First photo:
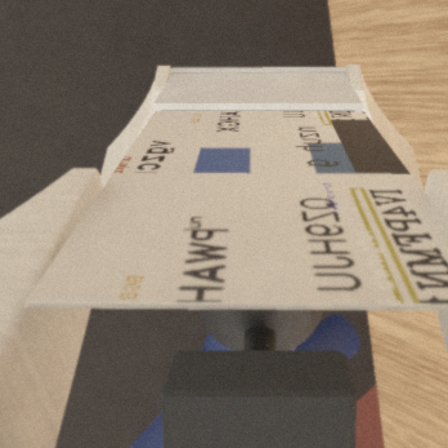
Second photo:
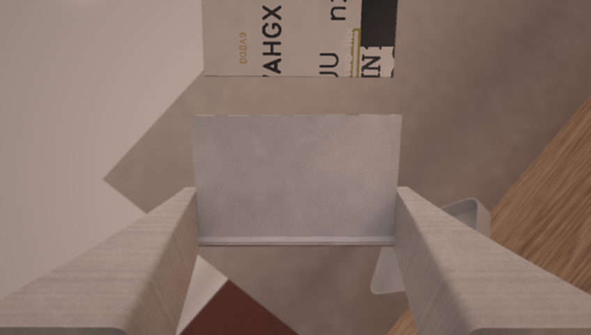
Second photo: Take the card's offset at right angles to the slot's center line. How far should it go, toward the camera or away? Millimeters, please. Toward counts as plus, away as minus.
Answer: +3 mm
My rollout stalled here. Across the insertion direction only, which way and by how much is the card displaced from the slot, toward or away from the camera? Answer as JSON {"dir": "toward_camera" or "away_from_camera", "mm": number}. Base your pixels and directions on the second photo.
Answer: {"dir": "away_from_camera", "mm": 3}
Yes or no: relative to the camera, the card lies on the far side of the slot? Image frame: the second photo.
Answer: Yes
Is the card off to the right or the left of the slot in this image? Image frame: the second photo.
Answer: The right
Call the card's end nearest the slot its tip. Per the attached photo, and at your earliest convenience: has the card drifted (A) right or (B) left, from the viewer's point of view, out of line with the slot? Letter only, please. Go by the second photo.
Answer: A
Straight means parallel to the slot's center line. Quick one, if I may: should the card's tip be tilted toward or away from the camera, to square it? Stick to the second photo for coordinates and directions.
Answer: Away
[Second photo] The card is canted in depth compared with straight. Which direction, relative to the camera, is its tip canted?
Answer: Toward the camera
